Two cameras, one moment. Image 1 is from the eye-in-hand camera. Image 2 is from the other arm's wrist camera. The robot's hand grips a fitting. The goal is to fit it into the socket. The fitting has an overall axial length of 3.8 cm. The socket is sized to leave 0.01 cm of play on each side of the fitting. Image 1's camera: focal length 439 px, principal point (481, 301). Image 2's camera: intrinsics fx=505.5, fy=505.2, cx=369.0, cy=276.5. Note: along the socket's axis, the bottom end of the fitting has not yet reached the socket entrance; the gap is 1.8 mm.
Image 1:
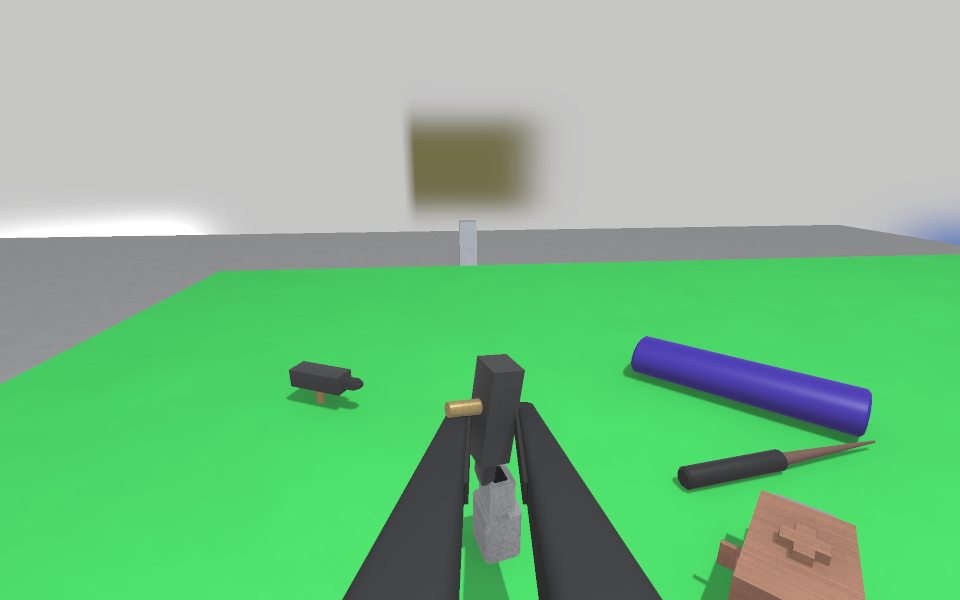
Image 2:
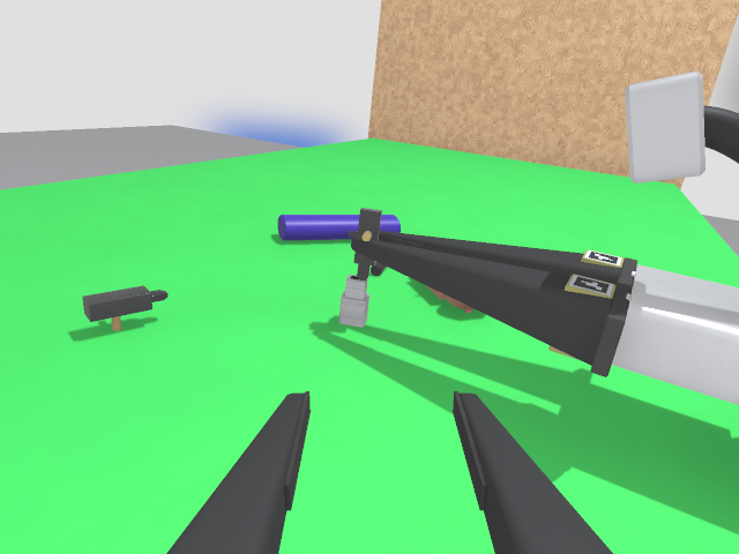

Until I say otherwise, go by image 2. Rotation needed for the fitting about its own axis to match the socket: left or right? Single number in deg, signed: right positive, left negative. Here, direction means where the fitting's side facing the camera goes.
-5.5
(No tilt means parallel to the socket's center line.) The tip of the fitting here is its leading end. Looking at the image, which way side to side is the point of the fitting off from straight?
Left
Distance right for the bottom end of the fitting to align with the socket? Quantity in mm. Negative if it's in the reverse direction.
-3
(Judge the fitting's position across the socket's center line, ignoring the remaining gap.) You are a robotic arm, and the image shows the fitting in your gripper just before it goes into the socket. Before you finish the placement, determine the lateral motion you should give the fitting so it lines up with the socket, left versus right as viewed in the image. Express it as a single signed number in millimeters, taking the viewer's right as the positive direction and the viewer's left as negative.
-3 mm
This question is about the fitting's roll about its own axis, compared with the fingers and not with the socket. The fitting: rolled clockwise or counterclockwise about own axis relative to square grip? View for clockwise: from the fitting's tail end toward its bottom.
counterclockwise
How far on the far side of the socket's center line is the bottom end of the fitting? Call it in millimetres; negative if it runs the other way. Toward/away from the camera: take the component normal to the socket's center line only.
-7
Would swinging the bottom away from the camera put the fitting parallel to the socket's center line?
yes
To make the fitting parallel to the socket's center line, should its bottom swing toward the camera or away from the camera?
away
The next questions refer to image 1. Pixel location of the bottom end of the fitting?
(482, 481)
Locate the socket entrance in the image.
(497, 473)
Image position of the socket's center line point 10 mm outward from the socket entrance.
(497, 446)
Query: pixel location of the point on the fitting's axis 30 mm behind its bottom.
(496, 390)
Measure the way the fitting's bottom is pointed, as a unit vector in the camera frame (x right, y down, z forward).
[-0.13, 0.95, 0.27]
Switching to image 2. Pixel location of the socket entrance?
(357, 278)
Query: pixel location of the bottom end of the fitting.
(362, 279)
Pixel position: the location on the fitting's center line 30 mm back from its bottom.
(369, 225)
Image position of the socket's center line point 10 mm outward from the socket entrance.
(359, 261)
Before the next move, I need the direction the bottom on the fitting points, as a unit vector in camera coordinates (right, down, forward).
[-0.13, 0.96, 0.24]
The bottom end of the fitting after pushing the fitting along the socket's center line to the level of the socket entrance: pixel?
(362, 282)
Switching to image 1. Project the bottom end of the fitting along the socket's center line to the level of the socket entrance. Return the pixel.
(482, 486)
